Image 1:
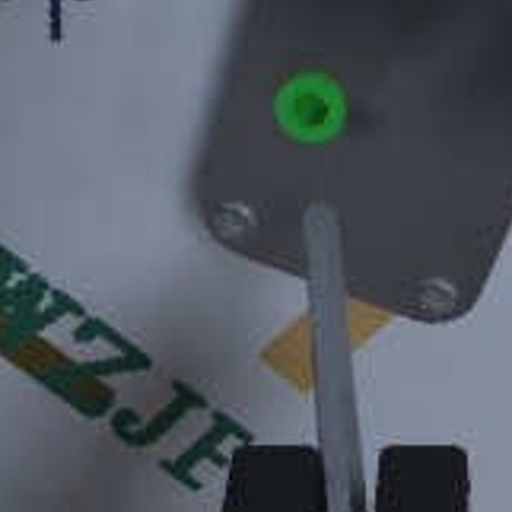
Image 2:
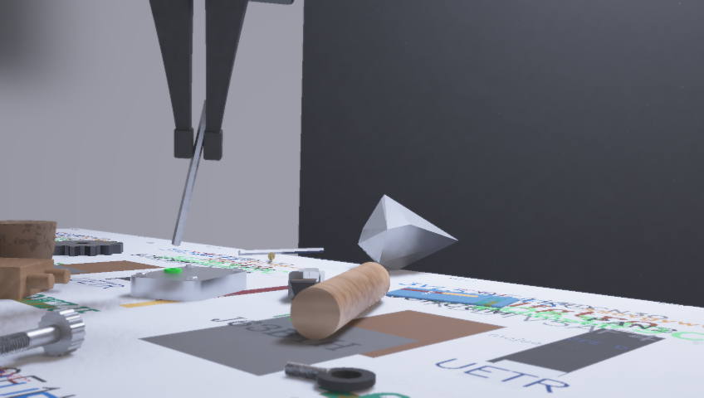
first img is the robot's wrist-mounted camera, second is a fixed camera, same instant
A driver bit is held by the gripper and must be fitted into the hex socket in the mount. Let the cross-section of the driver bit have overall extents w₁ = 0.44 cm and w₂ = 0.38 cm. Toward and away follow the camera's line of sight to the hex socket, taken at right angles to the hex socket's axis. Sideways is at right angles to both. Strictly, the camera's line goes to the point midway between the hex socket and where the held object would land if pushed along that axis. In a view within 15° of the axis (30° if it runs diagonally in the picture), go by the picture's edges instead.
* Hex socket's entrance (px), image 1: (309, 109)
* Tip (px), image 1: (319, 215)
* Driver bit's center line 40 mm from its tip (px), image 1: (338, 433)
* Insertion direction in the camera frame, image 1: [0.06, -0.58, 0.81]
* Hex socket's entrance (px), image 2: (172, 268)
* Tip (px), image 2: (175, 245)
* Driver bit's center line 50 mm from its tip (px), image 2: (198, 147)
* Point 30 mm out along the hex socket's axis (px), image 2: (173, 209)
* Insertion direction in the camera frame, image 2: [-0.02, 1.00, 0.02]
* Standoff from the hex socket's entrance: 12.8 mm
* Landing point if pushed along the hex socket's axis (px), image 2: (175, 270)
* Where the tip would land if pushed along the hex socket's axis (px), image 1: (337, 170)
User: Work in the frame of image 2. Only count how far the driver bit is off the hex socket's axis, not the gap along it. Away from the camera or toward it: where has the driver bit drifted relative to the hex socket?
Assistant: Toward it
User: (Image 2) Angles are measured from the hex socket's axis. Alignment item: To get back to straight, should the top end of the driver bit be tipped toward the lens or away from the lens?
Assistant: The top end should be tipped 8° away from the lens.
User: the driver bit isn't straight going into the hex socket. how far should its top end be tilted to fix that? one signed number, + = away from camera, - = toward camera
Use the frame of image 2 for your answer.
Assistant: +8°
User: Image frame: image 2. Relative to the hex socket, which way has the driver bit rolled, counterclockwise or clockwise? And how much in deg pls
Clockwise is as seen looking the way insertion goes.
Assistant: Counterclockwise, 7°
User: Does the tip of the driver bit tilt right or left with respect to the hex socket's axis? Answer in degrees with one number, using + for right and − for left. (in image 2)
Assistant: -11
